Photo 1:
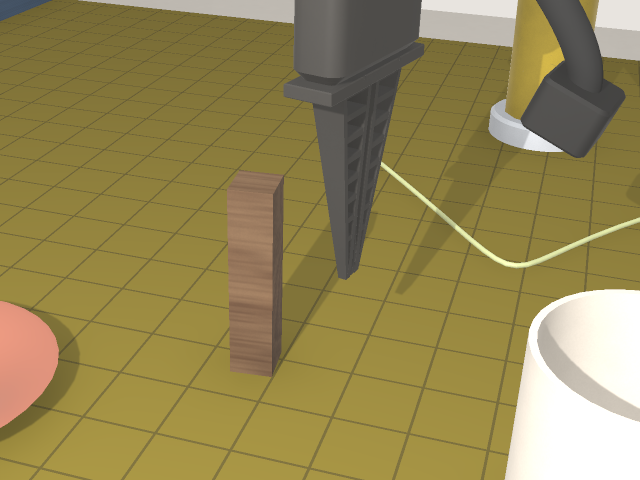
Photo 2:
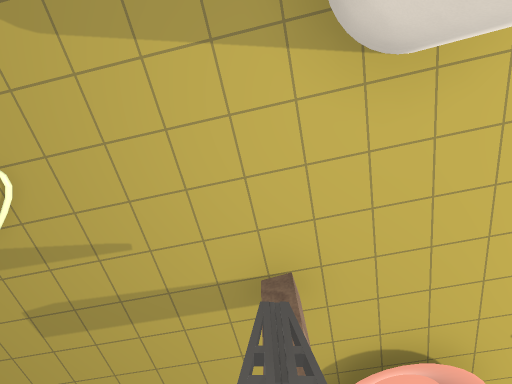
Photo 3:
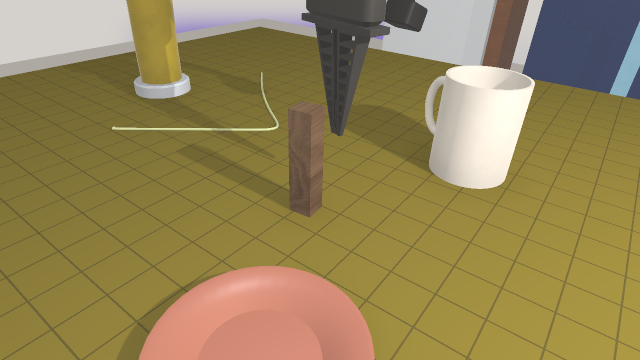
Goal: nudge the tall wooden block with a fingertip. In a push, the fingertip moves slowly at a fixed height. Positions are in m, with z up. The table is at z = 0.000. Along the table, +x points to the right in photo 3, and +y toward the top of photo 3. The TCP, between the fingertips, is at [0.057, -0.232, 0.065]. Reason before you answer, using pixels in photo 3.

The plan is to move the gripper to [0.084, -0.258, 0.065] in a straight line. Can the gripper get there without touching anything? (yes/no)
Path of the gripper's tip: [336, 133] to [365, 145]
Height above the table: 0.065 m to 0.065 m
Nothing is in the way.
Answer: yes
